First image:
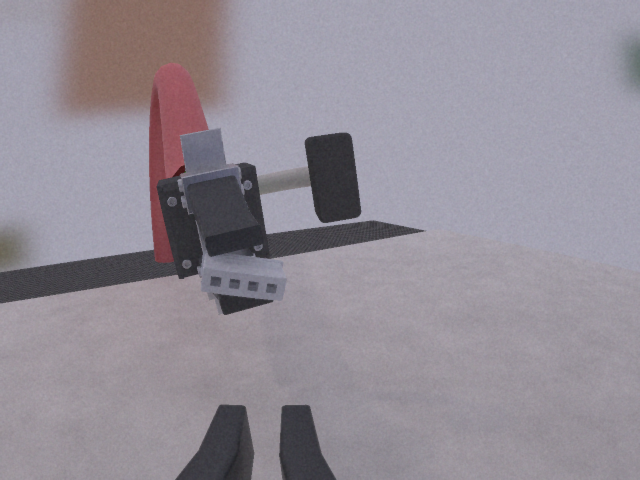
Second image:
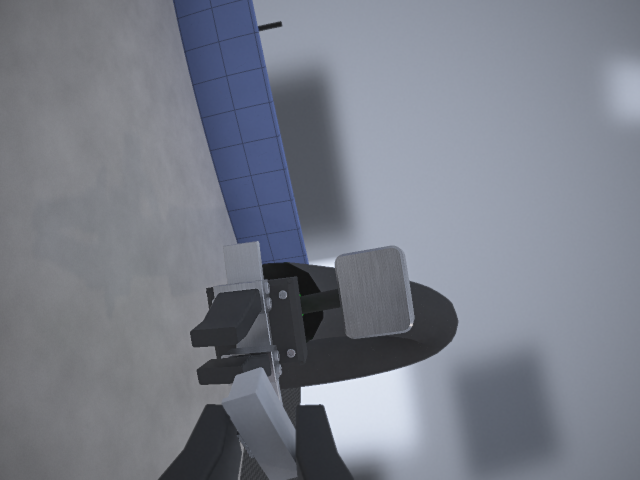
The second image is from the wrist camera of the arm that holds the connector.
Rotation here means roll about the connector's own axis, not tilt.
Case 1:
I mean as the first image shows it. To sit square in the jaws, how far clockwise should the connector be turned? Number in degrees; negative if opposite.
-20
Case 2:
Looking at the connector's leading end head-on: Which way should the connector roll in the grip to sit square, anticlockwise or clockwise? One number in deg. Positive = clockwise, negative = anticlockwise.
-20
